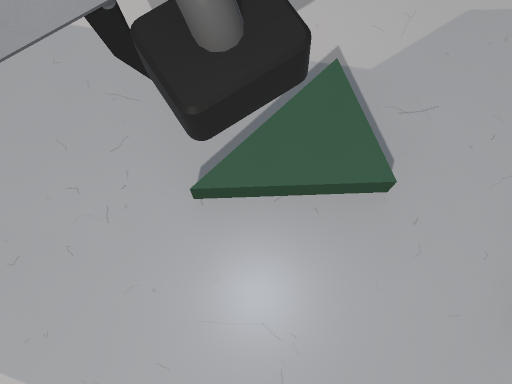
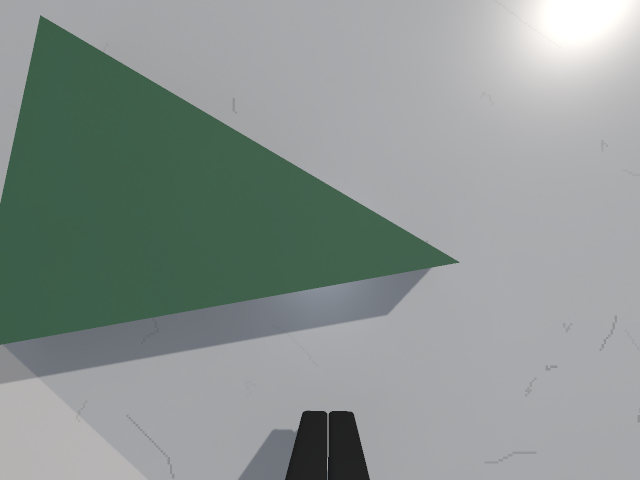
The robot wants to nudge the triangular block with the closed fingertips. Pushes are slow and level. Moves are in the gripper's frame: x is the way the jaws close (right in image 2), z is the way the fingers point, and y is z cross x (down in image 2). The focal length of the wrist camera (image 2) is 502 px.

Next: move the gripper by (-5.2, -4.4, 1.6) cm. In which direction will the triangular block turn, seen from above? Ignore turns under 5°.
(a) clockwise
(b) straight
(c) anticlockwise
a
